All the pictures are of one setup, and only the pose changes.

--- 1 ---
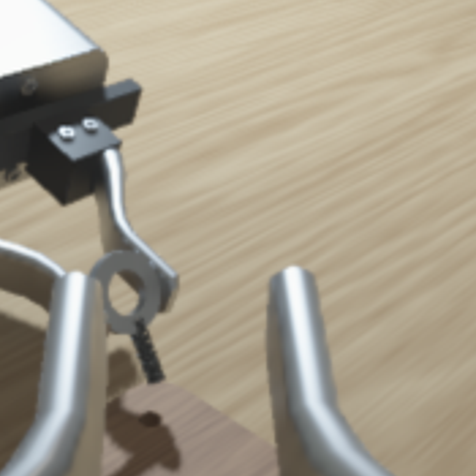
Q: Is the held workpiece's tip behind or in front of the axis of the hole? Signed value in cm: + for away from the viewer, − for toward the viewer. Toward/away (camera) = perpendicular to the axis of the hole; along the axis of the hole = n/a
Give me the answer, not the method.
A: 0.1
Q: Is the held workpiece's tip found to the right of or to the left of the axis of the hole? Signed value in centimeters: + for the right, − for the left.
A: 0.1

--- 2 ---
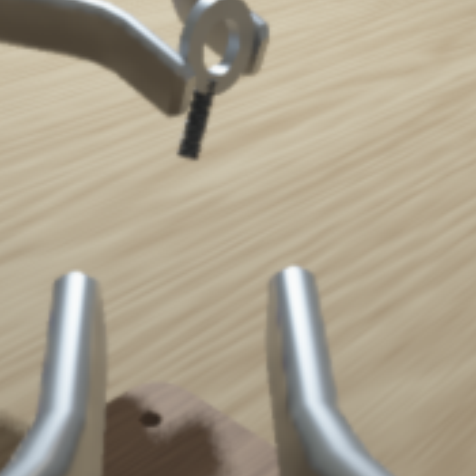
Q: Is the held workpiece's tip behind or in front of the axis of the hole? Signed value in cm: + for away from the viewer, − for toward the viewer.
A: 0.7
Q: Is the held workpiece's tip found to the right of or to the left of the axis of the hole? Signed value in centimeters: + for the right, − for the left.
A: 0.6

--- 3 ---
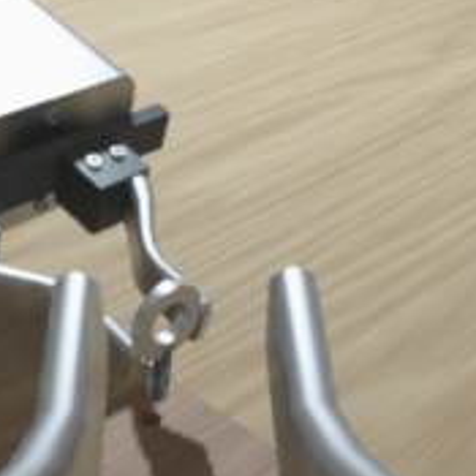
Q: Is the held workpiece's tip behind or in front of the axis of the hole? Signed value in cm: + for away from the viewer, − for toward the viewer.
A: -0.1
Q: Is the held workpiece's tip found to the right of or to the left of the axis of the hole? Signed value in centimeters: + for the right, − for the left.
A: 0.1

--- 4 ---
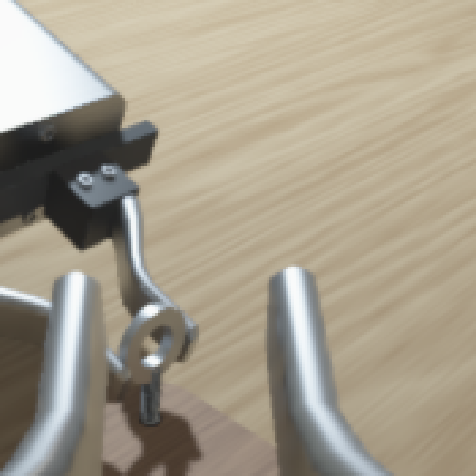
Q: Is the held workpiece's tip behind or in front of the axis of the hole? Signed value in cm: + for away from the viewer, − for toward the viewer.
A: 0.0
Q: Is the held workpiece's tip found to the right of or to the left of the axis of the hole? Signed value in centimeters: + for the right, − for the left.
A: 0.0

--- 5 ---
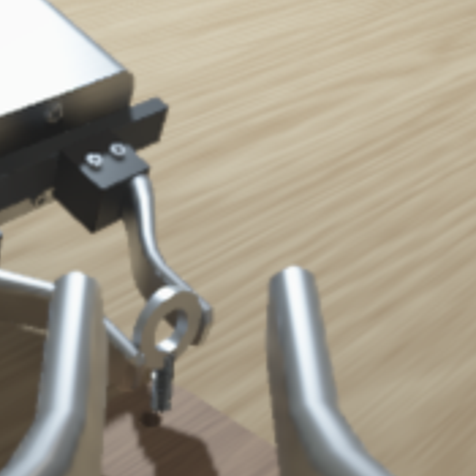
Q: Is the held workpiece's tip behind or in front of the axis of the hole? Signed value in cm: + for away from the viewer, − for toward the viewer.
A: -0.3
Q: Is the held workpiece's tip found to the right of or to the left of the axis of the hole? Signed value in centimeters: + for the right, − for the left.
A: 0.2

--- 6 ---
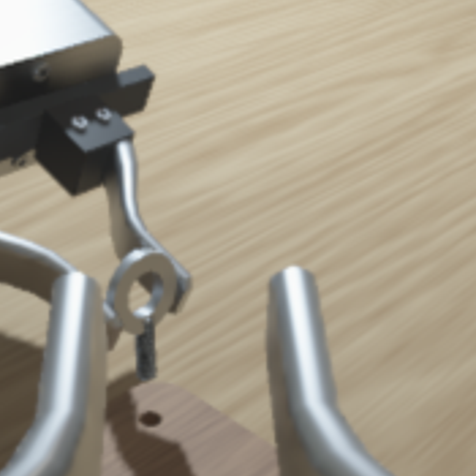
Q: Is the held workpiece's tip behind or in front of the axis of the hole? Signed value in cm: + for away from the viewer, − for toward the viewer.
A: 0.1
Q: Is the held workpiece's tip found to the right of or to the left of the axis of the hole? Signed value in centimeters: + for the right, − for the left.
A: -0.1
